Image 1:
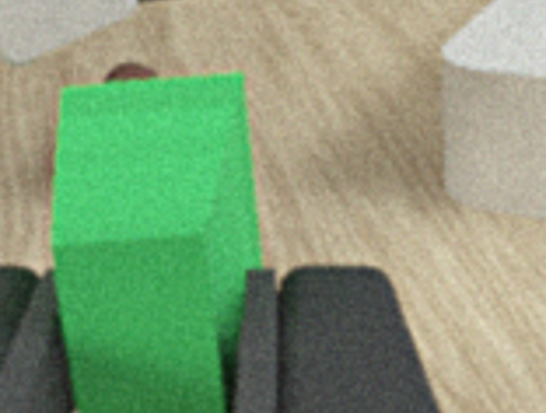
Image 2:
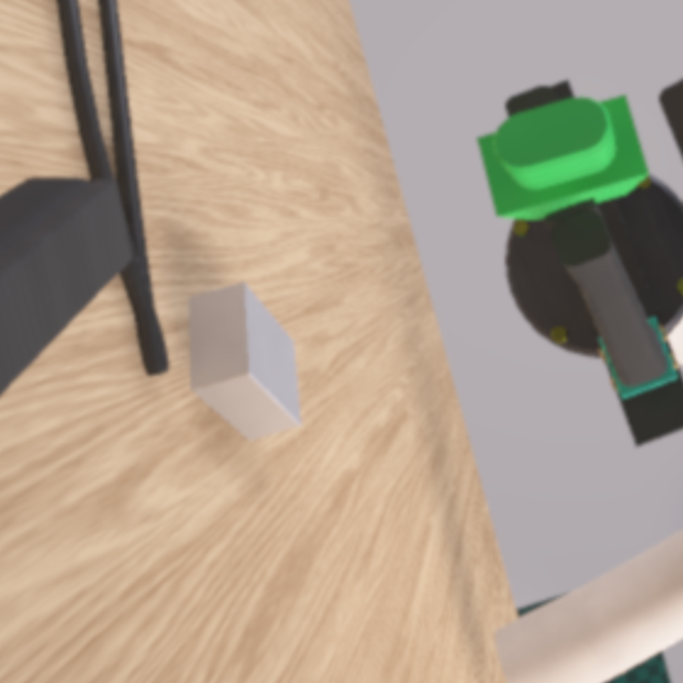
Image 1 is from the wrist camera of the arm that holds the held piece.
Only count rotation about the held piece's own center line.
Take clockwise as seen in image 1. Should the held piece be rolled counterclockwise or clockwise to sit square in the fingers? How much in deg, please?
5° clockwise

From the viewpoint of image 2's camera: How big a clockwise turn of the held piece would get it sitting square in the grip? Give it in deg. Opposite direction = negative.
-5

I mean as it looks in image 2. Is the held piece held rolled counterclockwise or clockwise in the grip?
Clockwise

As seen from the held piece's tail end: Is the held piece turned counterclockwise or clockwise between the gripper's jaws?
Counterclockwise

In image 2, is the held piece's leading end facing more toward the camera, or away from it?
Toward
